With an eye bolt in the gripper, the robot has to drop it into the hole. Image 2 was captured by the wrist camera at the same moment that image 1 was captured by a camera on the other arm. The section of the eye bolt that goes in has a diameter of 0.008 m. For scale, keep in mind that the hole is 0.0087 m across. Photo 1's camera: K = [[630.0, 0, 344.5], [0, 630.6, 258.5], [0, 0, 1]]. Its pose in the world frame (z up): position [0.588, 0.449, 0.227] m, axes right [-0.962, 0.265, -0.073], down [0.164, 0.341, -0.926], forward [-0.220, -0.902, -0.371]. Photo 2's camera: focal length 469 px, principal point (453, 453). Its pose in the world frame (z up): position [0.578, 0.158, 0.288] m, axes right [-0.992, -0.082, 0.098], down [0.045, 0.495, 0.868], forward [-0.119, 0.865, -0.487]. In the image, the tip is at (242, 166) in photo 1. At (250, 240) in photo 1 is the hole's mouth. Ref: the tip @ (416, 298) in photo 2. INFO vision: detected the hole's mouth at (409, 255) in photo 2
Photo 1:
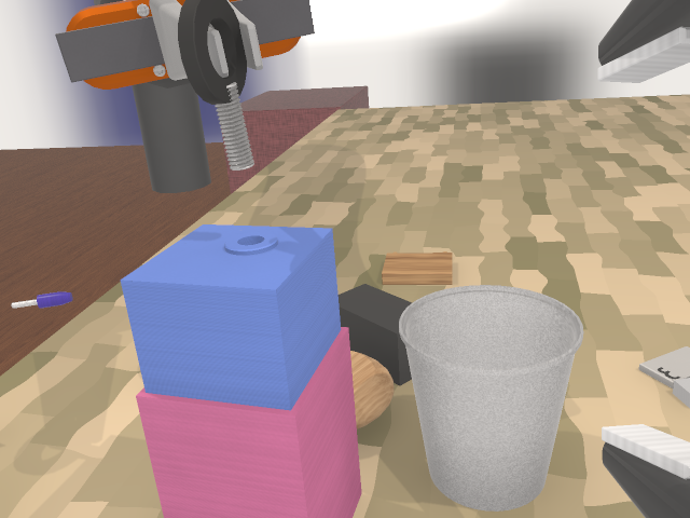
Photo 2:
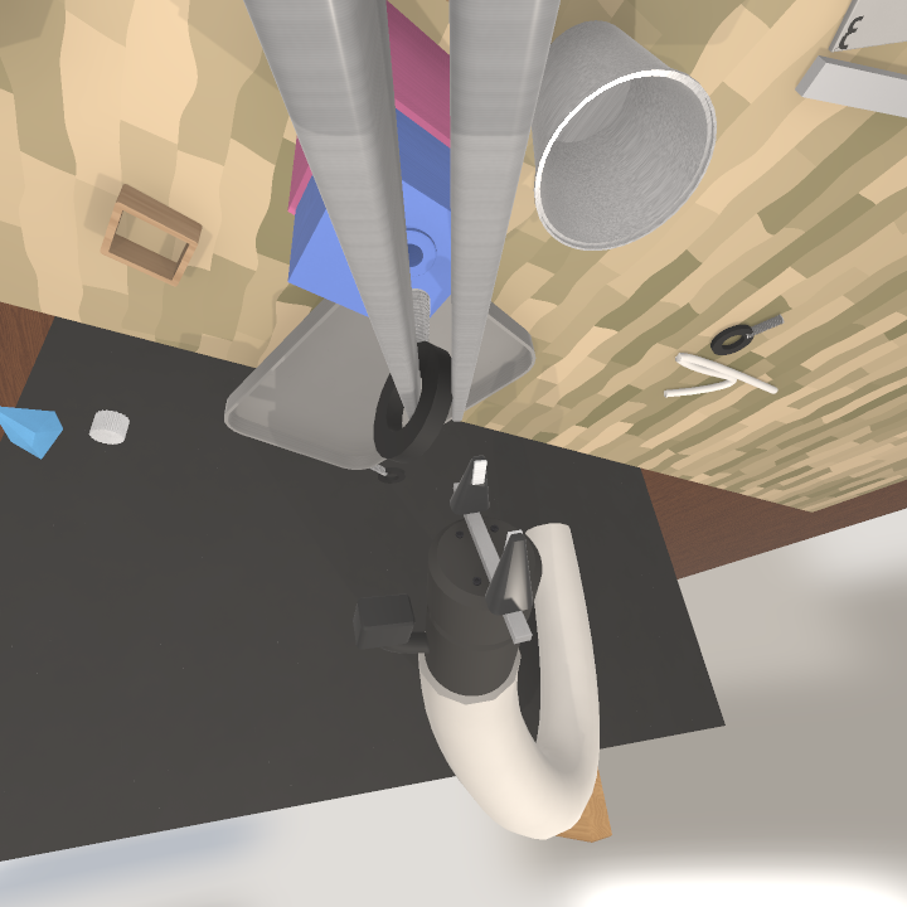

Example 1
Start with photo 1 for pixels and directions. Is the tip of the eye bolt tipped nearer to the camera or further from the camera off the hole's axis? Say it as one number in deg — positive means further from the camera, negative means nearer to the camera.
3
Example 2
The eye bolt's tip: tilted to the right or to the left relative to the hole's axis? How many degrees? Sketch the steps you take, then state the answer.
Tip at (242, 166)
30 mm back along its center line: (219, 68)
If it were straight, that would be at (228, 66)
The difference has a component of 9.2 px to the left
At about 3.45 px/mm, that's 9.2 / 3.45 = 2.7 mm
Its rear end leans asin(2.7 / 30) = 5° that way, so its tip points to the right
Answer: right, 5°
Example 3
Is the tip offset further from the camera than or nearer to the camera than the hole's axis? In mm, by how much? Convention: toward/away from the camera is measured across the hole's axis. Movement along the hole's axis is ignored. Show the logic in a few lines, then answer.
Photo 1: tip at (242, 166), hole at (250, 240)
Photo 2: tip at (416, 298), hole at (409, 255)
Let g be the gap along the axis, d the offset away from photo 1's camera, and s the offset to the right in photo 1
s ≈ 0.5 mm
In photo 1 it looks 23.2 mm out along the axis: 0.94 g + 0.33 d = 23.2
In photo 2 it looks 11.2 mm out along the axis: 0.61 g - 0.78 d + 0.12 s = 11.2
Solving: g = 23.3 mm, d = 3.9 mm
Answer: further, 3.9 mm
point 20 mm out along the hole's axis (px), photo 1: (242, 179)
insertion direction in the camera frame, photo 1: [0.07, 0.93, 0.37]
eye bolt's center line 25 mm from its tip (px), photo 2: (413, 369)
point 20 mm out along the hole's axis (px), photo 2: (413, 300)
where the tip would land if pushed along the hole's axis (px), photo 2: (412, 245)
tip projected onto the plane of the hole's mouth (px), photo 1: (251, 236)
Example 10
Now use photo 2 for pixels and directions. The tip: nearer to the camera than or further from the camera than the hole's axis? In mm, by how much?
nearer, 3.7 mm
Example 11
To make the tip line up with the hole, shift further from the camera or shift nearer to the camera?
further
